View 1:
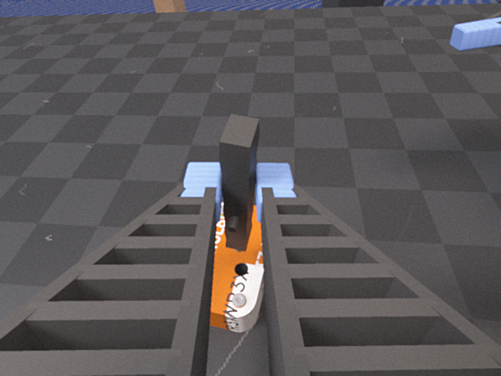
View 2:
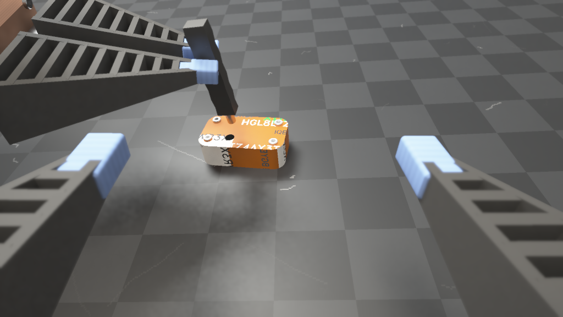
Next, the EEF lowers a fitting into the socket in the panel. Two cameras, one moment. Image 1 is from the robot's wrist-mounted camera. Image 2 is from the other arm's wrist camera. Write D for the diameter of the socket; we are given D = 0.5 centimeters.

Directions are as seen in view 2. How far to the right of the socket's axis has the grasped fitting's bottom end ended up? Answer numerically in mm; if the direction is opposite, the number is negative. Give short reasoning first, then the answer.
Leading end at (232, 121), socket at (229, 137)
Gap along the axis ≈ 10.4 mm
Pushed straight in, it lands at (235, 136)
Its miss has a component of 5.6 px right
Scale that way ≈ 1.85 px/mm
Offset = 5.6 / 1.85 = 3.0 mm
Answer: 3.0

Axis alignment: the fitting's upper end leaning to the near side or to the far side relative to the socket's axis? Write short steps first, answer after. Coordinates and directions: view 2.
If it were straight, the fitting would be seen about 54° from end-on
It's seen about 51° from end-on
Its upper end leans 54 - 51 = 3° to the near side, so its leading end points to the far side
Answer: near side

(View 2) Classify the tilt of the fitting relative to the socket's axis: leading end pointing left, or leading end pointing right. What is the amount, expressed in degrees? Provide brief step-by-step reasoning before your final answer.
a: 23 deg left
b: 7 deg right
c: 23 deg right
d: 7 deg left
Leading end at (232, 121)
50 mm back along its center line: (197, 30)
If it were straight, that would be at (211, 24)
The difference has a component of 14.7 px left
At about 2.46 px/mm, that's 14.7 / 2.46 = 6.0 mm
Its upper end leans asin(6.0 / 50) = 7° that way, so its leading end points right
Answer: b

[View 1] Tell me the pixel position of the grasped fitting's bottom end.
(239, 246)

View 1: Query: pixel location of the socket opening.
(241, 269)

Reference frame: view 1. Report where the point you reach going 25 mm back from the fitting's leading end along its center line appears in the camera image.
(239, 206)

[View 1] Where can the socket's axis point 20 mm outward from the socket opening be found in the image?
(236, 238)

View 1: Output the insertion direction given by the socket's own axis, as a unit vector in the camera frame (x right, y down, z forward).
[0.05, 0.68, 0.73]

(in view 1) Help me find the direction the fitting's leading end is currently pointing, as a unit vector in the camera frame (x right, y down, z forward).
[-0.03, 0.60, 0.80]

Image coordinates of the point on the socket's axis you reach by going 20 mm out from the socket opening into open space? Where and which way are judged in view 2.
(222, 106)

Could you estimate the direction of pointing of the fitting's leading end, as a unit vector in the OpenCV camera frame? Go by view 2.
[0.17, 0.64, 0.75]

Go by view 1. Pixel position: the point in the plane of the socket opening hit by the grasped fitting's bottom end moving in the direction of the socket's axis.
(241, 261)
